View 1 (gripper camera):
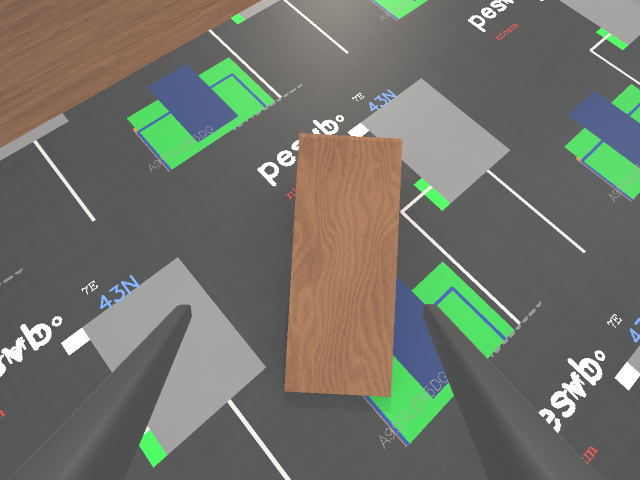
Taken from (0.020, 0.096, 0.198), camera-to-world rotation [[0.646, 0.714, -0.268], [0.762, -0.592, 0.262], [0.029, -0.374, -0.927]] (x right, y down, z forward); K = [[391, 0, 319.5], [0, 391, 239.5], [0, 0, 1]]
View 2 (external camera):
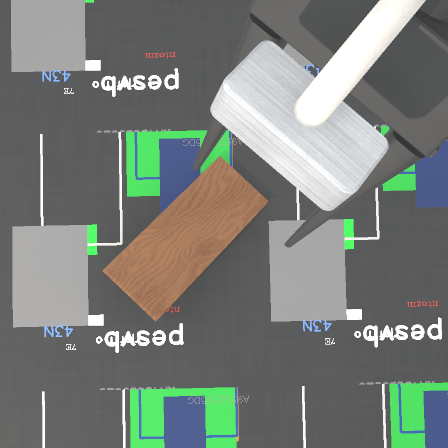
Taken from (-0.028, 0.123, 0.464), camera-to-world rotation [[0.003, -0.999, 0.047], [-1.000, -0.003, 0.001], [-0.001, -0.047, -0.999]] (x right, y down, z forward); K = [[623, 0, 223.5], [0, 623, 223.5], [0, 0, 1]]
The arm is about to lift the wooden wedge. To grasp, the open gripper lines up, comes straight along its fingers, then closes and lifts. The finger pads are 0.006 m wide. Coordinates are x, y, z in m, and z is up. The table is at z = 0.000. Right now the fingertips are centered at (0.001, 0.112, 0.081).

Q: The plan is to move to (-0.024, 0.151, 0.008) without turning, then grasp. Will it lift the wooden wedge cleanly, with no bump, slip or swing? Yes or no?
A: Yes

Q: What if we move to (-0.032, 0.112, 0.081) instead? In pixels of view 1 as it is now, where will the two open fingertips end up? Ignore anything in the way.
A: (134, 233) and (351, 234)

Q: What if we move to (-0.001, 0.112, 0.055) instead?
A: (208, 321) and (400, 321)

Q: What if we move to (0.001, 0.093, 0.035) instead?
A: (182, 365) and (359, 364)

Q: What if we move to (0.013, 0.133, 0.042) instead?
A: (279, 321) and (454, 320)
